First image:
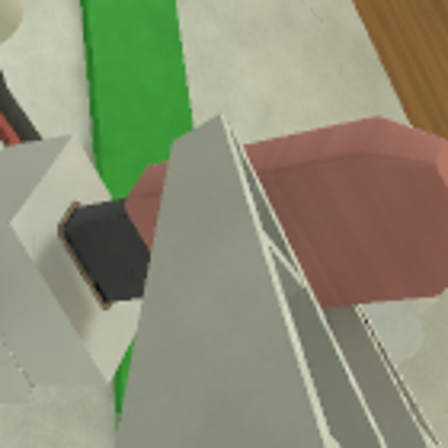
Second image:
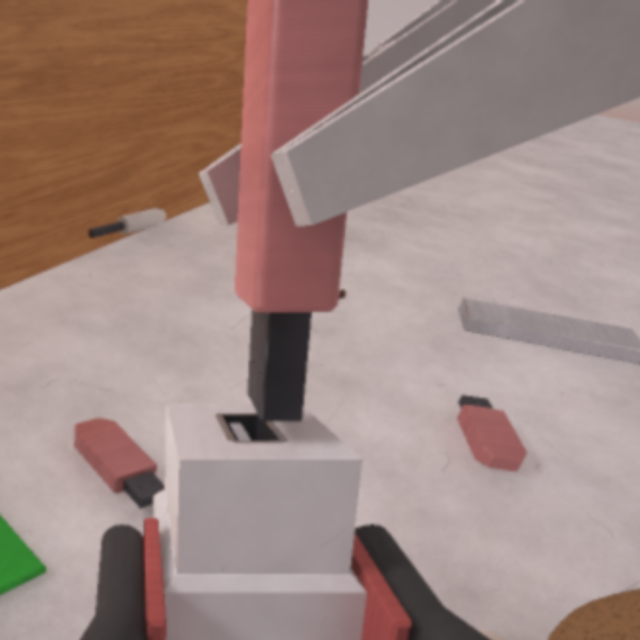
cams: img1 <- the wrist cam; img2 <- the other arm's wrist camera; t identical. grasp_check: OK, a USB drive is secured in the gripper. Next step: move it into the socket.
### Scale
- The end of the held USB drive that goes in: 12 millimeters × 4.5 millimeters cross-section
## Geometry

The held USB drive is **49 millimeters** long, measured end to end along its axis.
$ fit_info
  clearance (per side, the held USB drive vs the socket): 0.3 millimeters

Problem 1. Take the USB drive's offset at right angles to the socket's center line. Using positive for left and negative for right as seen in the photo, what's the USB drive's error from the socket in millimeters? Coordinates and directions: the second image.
-2.7 mm

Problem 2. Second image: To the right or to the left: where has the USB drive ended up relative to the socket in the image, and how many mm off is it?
To the right, 2.7 mm

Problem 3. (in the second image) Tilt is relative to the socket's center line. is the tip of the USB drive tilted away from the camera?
yes

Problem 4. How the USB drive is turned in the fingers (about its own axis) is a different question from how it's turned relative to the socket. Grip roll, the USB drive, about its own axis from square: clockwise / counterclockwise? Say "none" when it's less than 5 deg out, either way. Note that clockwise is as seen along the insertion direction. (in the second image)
Clockwise

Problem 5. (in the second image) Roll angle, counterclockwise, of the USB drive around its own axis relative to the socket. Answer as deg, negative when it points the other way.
-2

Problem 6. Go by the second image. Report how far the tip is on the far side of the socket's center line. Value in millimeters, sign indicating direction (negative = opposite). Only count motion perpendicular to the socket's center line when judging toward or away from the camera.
-1.4
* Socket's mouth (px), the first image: [90, 255]
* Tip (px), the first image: [93, 254]
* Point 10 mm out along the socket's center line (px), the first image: [152, 248]
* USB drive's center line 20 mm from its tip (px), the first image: [224, 233]
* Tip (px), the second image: [272, 407]
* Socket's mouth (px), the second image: [248, 426]
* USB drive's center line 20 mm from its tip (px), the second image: [285, 225]
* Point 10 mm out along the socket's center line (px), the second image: [253, 343]
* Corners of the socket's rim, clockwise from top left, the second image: [221, 414], [259, 414], [280, 441], [235, 441]
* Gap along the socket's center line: 2.8 mm
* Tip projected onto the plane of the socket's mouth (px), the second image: [271, 430]
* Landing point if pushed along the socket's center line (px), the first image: [76, 256]
